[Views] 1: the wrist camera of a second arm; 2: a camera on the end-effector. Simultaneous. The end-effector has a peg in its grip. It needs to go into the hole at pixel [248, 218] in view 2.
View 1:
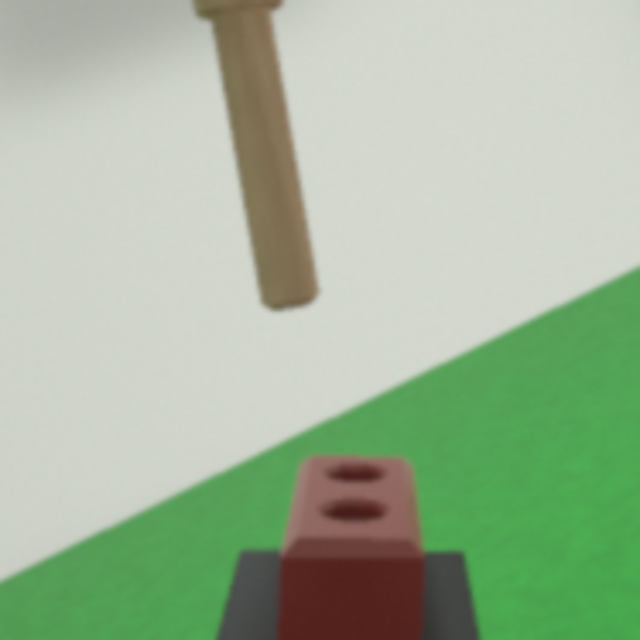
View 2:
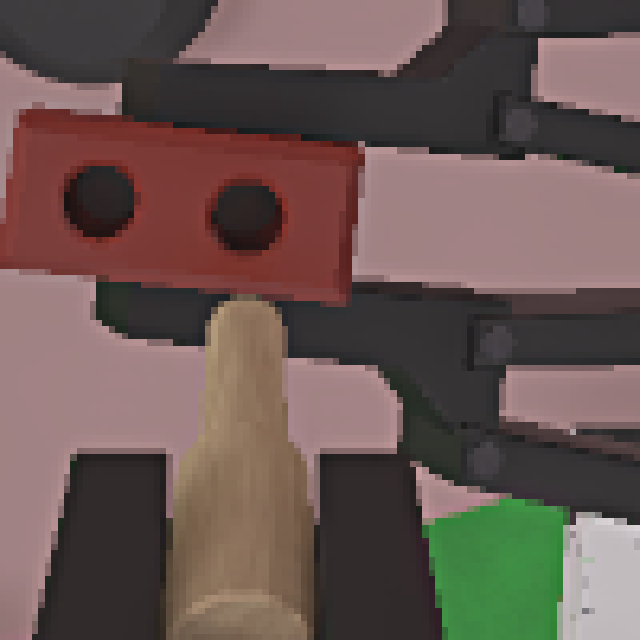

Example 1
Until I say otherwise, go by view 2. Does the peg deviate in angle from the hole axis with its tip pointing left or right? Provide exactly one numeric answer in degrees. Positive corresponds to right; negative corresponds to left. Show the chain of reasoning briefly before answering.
Tip at (245, 330)
50 mm back along its center line: (242, 525)
If it were straight, that would be at (257, 404)
The difference has a component of 13.9 px left
At about 11.58 px/mm, that's 13.9 / 11.58 = 1.2 mm
Its rear end leans asin(1.2 / 50) = 1° that way, so its tip points right
=> +1
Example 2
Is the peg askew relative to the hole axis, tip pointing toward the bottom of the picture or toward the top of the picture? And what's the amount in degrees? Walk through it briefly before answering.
Tip at (245, 330)
50 mm back along its center line: (242, 525)
If it were straight, that would be at (257, 404)
The difference has a component of 122.9 px toward the bottom of the picture
At about 11.97 px/mm, that's 122.9 / 11.97 = 10.3 mm
Its rear end leans asin(10.3 / 50) = 12° that way, so its tip points toward the top of the picture
=> up, 12°
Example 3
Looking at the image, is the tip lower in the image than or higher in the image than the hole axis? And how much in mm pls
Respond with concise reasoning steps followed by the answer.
Tip at (245, 330), hole at (248, 218)
Gap along the axis ≈ 29.0 mm
Pushed straight in, it lands at (241, 300)
Its miss has a component of 81.9 px toward the bottom of the picture
Scale that way ≈ 8.33 px/mm
Offset = 81.9 / 8.33 = 9.8 mm
=> lower, 9.8 mm
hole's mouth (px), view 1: (354, 509)
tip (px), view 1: (291, 306)
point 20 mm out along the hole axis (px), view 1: (359, 370)
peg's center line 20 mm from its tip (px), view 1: (267, 166)
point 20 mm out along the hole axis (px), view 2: (251, 231)
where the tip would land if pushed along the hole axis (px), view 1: (284, 509)
